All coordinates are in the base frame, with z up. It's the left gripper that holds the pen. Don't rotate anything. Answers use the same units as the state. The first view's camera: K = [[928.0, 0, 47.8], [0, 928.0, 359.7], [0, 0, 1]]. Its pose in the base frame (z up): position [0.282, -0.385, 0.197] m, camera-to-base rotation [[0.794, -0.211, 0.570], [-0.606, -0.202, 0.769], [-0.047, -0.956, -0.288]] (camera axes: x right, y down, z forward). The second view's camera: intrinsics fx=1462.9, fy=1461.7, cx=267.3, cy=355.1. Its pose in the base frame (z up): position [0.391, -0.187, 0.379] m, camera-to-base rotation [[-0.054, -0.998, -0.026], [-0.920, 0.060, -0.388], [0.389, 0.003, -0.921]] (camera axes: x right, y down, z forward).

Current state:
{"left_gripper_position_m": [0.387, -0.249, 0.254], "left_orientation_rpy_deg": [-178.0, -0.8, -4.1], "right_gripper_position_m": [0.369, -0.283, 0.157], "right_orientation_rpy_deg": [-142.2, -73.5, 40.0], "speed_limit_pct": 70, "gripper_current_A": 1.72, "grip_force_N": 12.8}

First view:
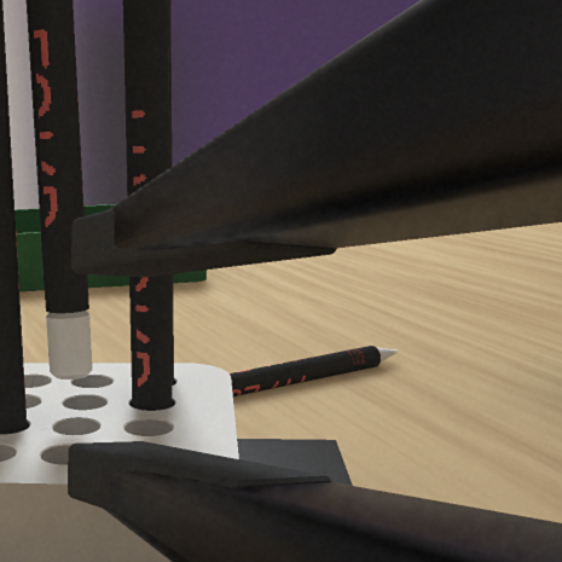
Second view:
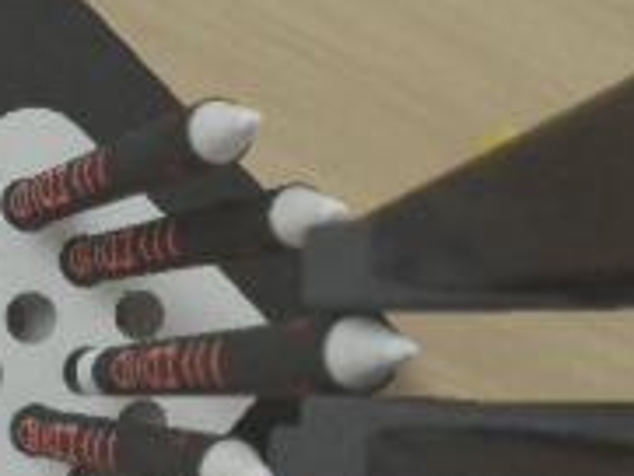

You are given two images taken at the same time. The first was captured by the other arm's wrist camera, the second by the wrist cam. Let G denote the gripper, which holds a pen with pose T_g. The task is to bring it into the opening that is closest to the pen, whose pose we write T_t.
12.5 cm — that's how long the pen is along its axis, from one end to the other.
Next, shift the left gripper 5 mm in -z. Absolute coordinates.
[0.387, -0.249, 0.249]
